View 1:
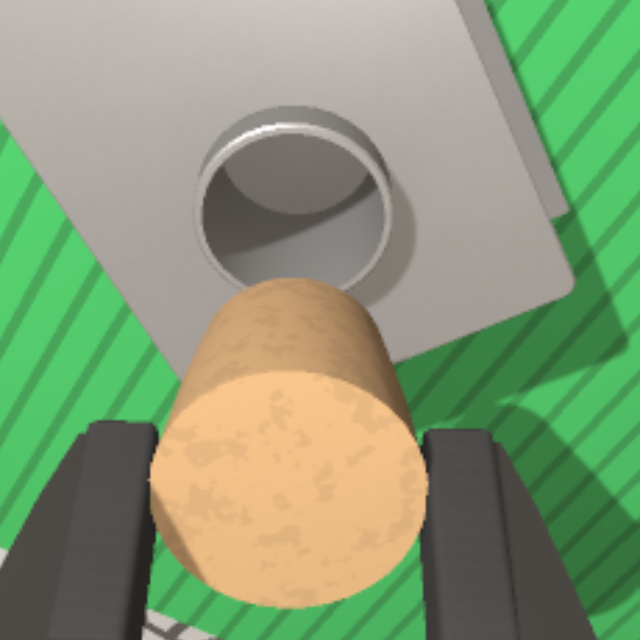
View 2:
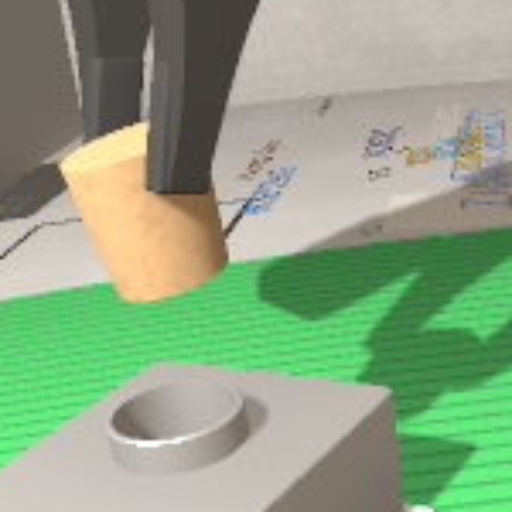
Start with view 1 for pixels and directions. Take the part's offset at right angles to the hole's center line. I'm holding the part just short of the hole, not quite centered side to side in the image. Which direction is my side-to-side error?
Rightward.
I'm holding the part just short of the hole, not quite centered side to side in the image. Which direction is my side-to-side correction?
Leftward.
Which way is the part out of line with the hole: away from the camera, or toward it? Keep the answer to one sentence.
It is out of line away from the camera.
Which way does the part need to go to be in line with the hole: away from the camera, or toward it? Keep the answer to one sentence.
It needs to go toward the camera.
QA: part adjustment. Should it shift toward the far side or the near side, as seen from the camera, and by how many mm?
Near side, 5.6 mm
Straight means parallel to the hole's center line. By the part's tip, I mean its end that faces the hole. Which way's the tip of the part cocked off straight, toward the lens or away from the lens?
Away
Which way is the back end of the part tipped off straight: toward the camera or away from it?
The back end is tipped toward the camera.
